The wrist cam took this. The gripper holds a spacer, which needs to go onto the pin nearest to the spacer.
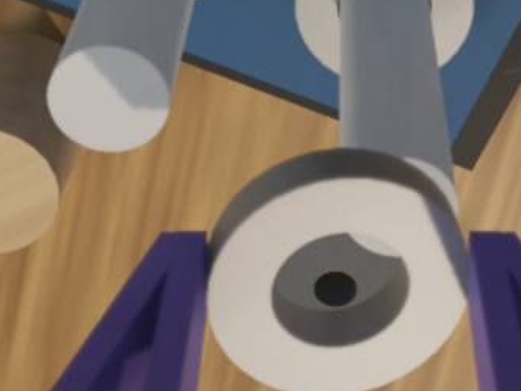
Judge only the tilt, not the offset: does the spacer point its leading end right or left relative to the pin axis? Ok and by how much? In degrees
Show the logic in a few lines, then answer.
Leading end at (333,255)
10 mm back along its center line: (347,325)
If it were straight, that would be at (333,326)
The difference has a component of 14.3 px right
At about 10.5 px/mm, that's 14.3 / 10.5 = 1.4 mm
Its back end leans asin(1.4 / 10) = 8° that way, so its leading end points left
Answer: left, 8°
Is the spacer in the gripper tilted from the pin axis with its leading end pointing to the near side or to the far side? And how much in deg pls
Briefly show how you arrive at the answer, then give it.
Leading end at (333,255)
10 mm back along its center line: (347,325)
If it were straight, that would be at (333,326)
The difference has a component of 0.7 px to the far side
At about 8.47 px/mm, that's 0.7 / 8.47 = 0.1 mm
Its back end leans asin(0.1 / 10) = 1° that way, so its leading end points to the near side
Answer: near side, 1°
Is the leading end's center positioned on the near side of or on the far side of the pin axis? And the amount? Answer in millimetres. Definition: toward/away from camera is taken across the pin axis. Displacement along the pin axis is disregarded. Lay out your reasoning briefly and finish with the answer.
Leading end at (333,255), pin at (399,207)
Gap along the axis ≈ 11.6 mm
Pushed straight on, it lands at (334,184)
Its miss has a component of 25.1 px to the near side
Scale that way ≈ 7.49 px/mm
Offset = 25.1 / 7.49 = 3.4 mm
Answer: near side, 3.4 mm
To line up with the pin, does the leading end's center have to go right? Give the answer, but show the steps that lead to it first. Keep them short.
Leading end at (333,255), pin at (399,207)
Gap along the axis ≈ 11.6 mm
Pushed straight on, it lands at (334,184)
Its miss has a component of 64.2 px left
Scale that way ≈ 8.92 px/mm
Offset = 64.2 / 8.92 = 7.2 mm
Answer: yes
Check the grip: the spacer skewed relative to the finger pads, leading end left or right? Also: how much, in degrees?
left, 8°
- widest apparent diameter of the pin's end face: 118 px
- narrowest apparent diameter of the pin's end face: 98 px
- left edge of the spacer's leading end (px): (206,271)
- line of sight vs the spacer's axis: 40°
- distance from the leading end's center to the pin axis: 7.9 mm
